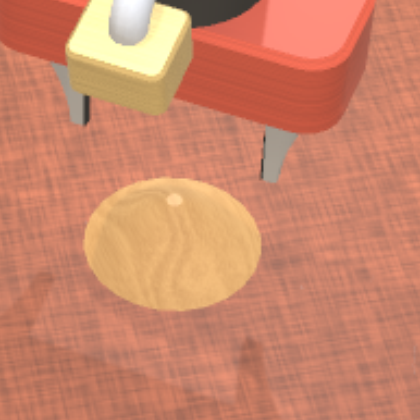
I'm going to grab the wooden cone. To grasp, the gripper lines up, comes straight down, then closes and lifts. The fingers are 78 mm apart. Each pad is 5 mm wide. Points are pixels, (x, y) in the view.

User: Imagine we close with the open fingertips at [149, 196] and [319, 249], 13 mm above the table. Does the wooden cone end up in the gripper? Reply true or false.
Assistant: false
